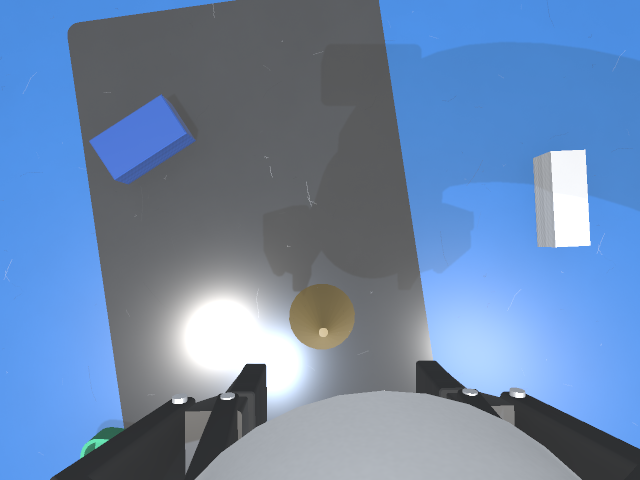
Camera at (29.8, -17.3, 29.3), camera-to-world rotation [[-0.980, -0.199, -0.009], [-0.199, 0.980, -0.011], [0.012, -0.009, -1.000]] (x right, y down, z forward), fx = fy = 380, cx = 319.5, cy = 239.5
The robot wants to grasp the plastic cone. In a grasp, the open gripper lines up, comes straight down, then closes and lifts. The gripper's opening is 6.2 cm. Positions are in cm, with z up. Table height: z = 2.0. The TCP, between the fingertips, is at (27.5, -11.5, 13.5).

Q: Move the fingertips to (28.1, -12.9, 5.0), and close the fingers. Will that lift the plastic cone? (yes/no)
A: yes
